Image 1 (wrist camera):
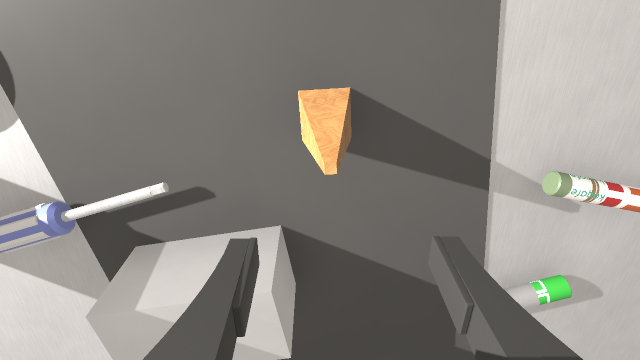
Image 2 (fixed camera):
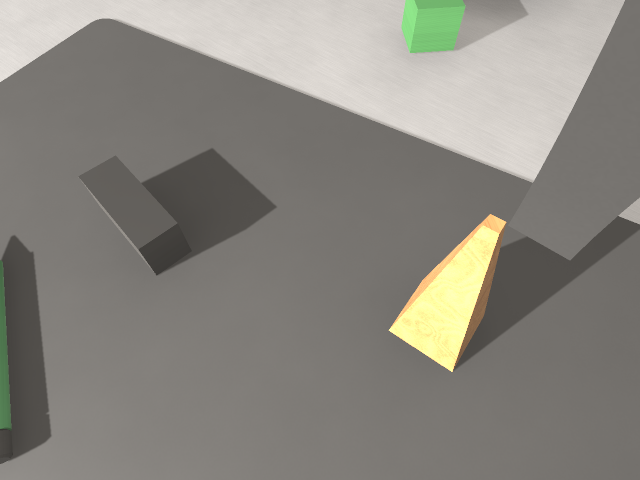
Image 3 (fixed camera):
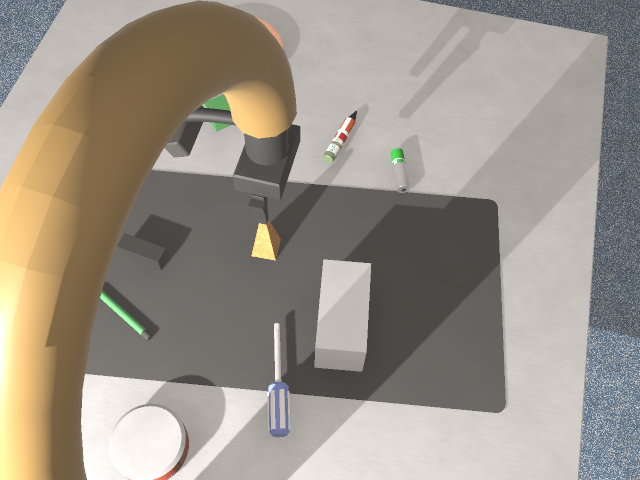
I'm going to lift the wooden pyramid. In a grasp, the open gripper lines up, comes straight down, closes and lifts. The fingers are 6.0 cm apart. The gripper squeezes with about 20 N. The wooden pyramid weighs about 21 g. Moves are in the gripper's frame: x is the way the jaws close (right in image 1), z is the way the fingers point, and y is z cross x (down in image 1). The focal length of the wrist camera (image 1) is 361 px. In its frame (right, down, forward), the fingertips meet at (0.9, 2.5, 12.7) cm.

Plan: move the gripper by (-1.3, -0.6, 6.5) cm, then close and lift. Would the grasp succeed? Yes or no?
Yes

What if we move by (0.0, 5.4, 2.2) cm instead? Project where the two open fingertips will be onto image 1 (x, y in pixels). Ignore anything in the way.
(273, 314) and (400, 312)

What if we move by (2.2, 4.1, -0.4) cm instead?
(320, 339) and (472, 337)

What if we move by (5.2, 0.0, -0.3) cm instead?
(407, 254) and (580, 252)

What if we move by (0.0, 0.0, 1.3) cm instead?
(263, 229) and (420, 228)

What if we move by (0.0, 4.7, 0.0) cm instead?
(267, 343) and (413, 341)

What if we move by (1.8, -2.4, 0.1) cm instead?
(310, 187) and (495, 186)

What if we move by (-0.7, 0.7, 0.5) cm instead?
(241, 257) and (404, 256)
